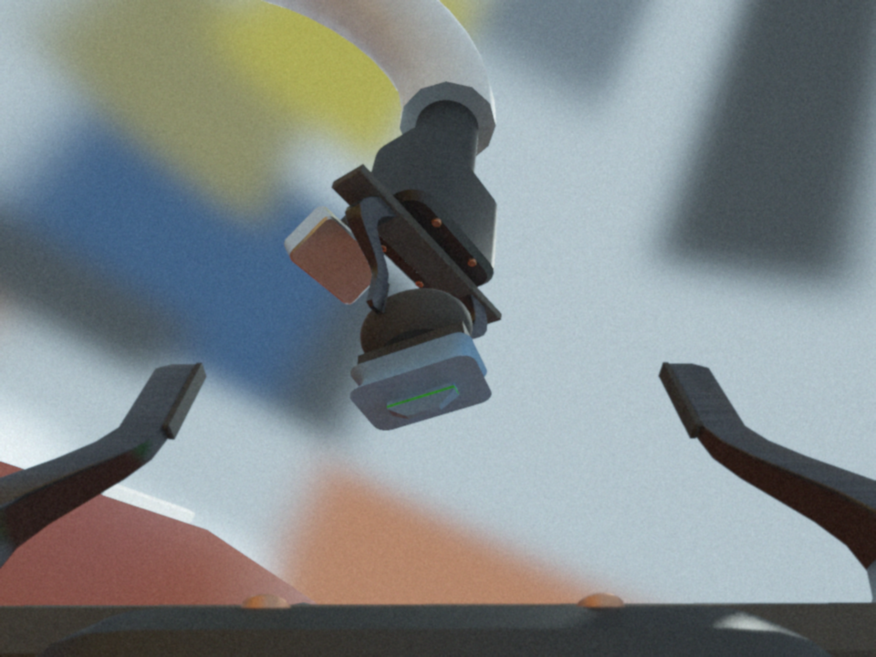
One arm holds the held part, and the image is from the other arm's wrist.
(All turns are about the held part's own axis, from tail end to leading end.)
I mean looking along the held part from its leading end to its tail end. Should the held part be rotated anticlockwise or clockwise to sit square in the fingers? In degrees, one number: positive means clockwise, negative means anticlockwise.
-15

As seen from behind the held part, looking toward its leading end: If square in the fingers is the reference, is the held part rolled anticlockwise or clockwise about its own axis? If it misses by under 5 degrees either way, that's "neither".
anticlockwise

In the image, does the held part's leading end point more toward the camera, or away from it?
toward
